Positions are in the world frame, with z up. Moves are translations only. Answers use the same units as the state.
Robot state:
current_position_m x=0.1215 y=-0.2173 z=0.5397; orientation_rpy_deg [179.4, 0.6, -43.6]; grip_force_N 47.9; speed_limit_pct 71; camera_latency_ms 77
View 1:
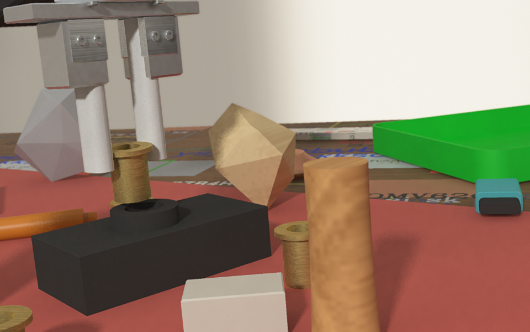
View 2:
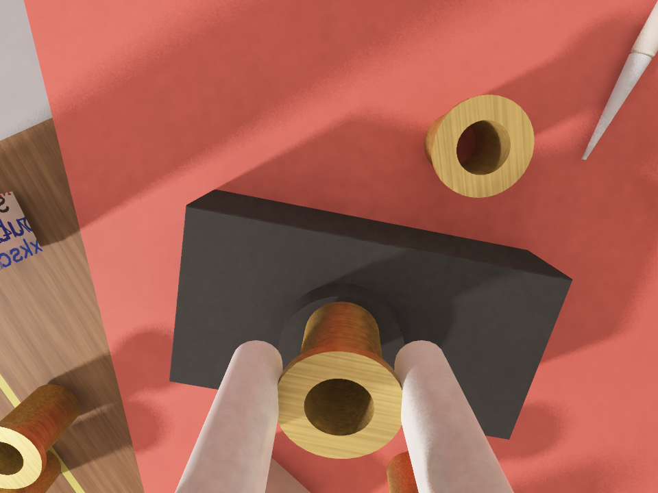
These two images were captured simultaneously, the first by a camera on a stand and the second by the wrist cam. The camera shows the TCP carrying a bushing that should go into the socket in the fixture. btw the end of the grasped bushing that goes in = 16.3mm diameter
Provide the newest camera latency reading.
77 ms
